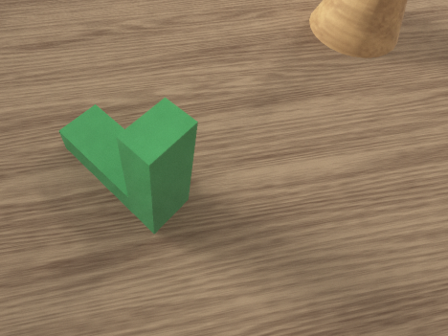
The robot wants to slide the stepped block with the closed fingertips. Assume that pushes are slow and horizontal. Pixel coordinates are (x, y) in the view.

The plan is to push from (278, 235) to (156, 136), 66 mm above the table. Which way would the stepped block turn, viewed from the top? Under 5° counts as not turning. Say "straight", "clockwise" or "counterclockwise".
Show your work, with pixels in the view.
In the view, it goes mostly left.
The center of mass is at (135, 164). Projected to the push's height, it's at (128, 114).
The push's line passes through the center of mass.
Pushing left, through the center of mass, slides it with almost no turn.
Answer: straight
